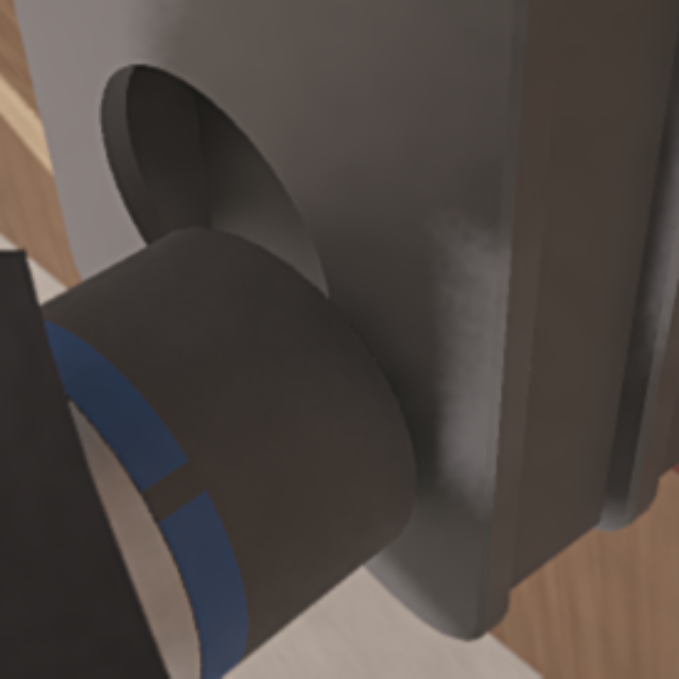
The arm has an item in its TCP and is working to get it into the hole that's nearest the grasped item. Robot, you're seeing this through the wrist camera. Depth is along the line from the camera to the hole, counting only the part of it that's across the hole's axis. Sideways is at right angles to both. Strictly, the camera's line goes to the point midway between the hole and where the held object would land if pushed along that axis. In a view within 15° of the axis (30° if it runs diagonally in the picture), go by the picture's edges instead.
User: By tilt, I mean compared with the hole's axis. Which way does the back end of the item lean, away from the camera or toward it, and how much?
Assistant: Toward the camera, 11 degrees.
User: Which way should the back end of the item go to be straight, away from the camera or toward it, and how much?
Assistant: Away from the camera, 11 degrees.
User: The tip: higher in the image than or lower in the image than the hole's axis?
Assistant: lower
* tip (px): x=262, y=385
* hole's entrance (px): x=202, y=216
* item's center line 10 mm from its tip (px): x=164, y=449
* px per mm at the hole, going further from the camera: 5.5
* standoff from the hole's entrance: 3.4 mm
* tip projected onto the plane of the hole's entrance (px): x=297, y=362
